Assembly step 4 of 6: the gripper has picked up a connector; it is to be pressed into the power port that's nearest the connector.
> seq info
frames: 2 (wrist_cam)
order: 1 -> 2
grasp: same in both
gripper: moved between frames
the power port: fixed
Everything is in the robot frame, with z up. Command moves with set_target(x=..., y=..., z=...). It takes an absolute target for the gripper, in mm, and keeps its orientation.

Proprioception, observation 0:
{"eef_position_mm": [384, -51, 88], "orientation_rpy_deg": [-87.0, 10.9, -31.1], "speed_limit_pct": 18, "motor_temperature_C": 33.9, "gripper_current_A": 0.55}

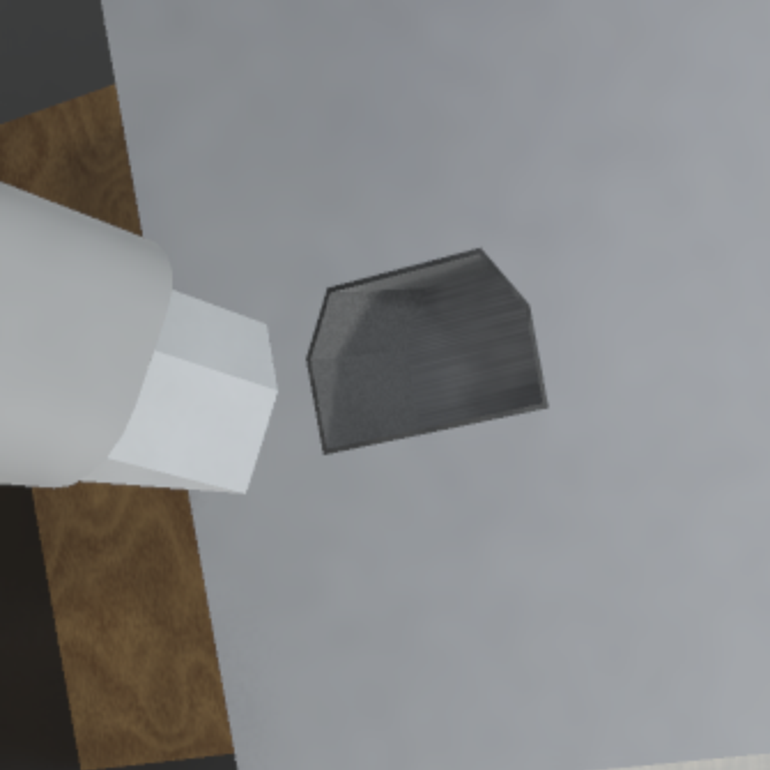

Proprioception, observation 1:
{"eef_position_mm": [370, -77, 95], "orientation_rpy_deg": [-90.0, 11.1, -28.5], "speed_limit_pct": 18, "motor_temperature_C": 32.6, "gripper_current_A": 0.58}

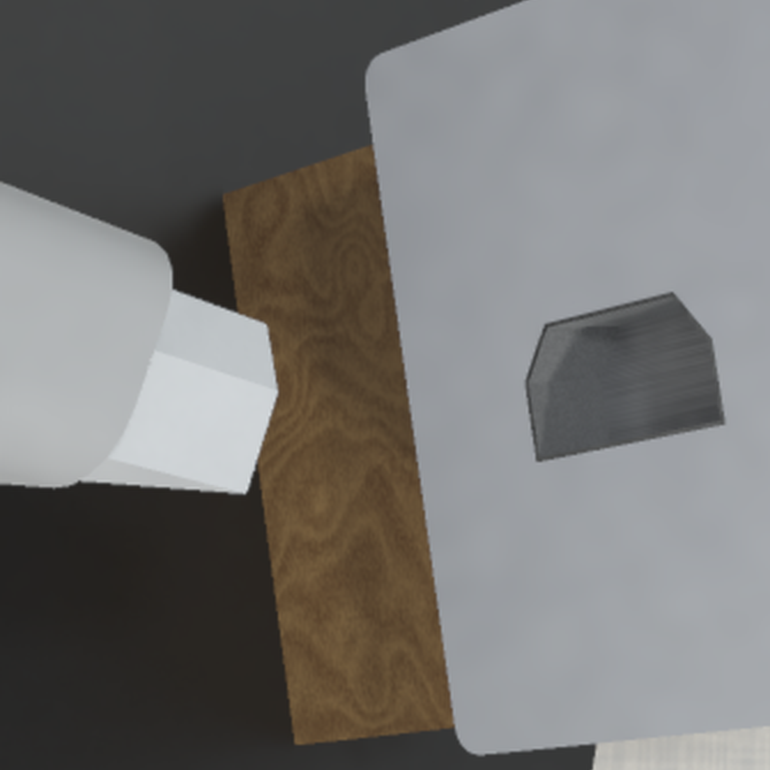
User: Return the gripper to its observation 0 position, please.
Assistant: set_target(x=384, y=-51, z=88)
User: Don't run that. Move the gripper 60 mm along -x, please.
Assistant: set_target(x=310, y=-77, z=95)
